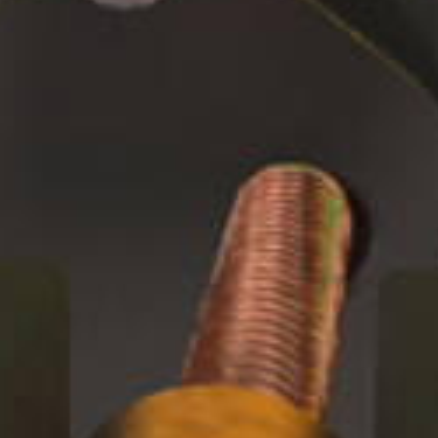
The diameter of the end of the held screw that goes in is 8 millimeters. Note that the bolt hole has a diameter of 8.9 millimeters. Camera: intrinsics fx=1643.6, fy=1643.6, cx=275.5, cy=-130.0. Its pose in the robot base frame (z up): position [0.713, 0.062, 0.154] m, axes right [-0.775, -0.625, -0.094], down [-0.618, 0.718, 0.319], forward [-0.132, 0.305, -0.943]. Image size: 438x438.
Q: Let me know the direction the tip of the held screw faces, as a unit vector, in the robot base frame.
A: [-0.09, 0.11, -0.99]
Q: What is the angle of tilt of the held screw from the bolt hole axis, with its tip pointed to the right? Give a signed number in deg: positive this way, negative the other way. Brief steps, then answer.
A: Tip at (292, 215)
20 mm back along its center line: (261, 355)
If it were straight, that would be at (305, 353)
The difference has a component of 44.3 px to the left
At about 17.96 px/mm, that's 44.3 / 17.96 = 2.5 mm
Its tail end leans asin(2.5 / 20) = 7° that way, so its tip points to the right
So: 7
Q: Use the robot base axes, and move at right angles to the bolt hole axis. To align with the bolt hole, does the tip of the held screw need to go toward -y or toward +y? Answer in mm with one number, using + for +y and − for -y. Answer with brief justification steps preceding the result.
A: Move to the right ≈ 1.0 mm, along [-0.71, -0.70, -0.13]
Move away from the viewer ≈ 3.2 mm, along [-0.71, 0.69, 0.13]
y: 1.0 × -0.7 + 3.2 × 0.69 = 1.5 mm
So: 1.5
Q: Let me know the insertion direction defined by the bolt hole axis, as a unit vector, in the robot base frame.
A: [0.00, 0.19, -0.98]
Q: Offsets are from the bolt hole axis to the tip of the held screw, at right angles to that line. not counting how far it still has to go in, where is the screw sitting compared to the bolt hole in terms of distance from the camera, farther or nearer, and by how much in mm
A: nearer, 3.2 mm
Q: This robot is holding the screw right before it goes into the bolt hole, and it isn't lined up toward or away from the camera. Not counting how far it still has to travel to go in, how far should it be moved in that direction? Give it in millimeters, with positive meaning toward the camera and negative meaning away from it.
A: -3.2 mm
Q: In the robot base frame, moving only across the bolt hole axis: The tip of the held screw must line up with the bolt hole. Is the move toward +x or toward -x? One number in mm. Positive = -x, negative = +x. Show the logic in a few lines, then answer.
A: Move to the right ≈ 1.0 mm, along [-0.71, -0.70, -0.13]
Move away from the viewer ≈ 3.2 mm, along [-0.71, 0.69, 0.13]
x: 1.0 × -0.71 + 3.2 × -0.71 = -3.0 mm
So: 3.0
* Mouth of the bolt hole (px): (310, 239)
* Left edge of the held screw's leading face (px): (237, 219)
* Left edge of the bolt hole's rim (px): (247, 246)
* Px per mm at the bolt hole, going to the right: 14.3
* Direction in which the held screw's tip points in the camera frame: [0.10, -0.18, 0.98]
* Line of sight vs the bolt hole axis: 23 degrees
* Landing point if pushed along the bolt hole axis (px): (291, 197)
